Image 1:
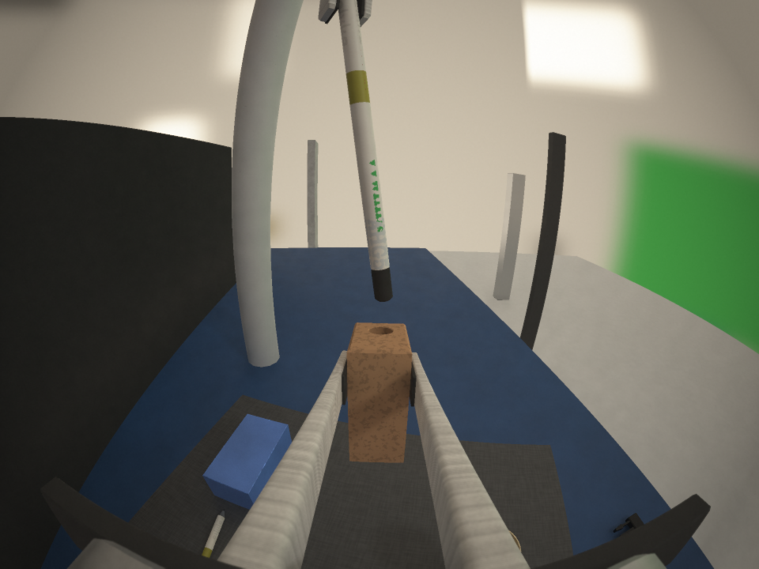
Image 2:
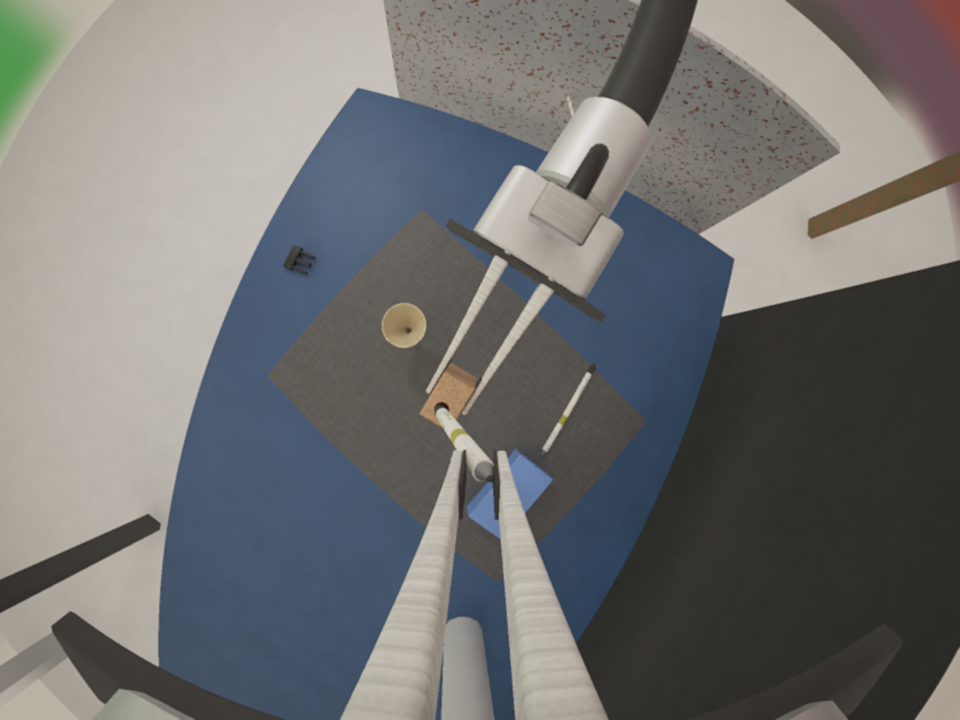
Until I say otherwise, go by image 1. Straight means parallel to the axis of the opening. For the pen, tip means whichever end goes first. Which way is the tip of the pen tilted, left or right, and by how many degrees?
Right, 8 degrees
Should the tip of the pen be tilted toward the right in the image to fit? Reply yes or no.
no
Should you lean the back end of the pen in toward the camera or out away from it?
away
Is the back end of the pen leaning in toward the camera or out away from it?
toward
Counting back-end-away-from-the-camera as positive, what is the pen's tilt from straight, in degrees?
-11 degrees
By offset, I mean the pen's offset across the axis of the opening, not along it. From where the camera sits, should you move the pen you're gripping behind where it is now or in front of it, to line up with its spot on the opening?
Behind
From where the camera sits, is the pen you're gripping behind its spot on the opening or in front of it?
In front
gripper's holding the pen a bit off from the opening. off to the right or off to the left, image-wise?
to the right
